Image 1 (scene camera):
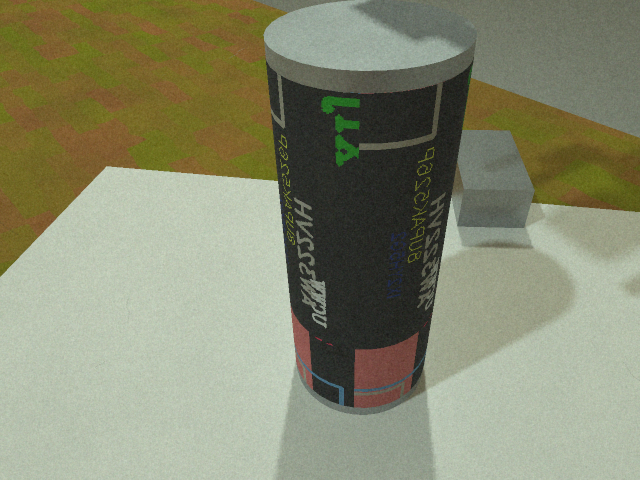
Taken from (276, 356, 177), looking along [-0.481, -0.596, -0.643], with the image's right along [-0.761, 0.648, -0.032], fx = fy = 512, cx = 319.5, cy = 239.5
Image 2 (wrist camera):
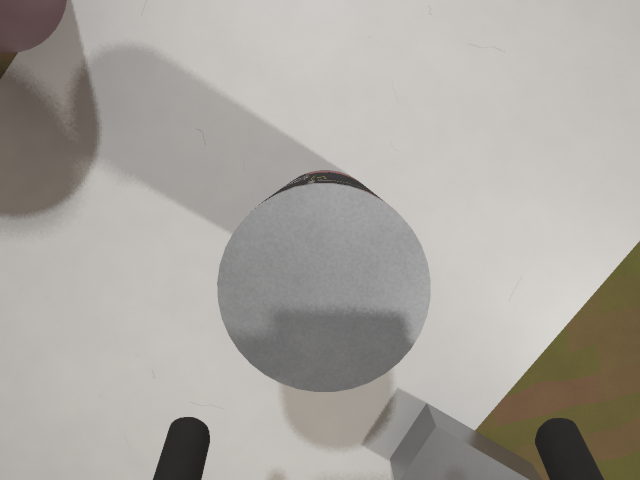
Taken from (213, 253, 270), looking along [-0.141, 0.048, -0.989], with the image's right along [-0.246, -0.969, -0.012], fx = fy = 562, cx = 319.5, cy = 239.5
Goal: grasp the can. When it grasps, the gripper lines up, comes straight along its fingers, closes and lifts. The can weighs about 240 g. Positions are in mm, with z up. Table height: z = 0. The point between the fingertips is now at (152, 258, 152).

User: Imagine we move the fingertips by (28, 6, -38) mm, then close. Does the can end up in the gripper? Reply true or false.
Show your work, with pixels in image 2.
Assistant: Open fingertips: (189, 279) and (442, 279)
Their height above the table: 113 mm
Way in: clear.
The fingers overlap it by 24 mm from their tips.
Width at the pads: 52 mm
Once gripped, the pads press on it head-on.
Weight: about 240 g
Center of mass: (324, 247)
The pads can hold that.
Answer: true

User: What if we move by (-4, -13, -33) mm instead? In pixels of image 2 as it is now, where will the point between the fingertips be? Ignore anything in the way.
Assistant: (411, 377)

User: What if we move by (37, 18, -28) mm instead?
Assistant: (266, 266)
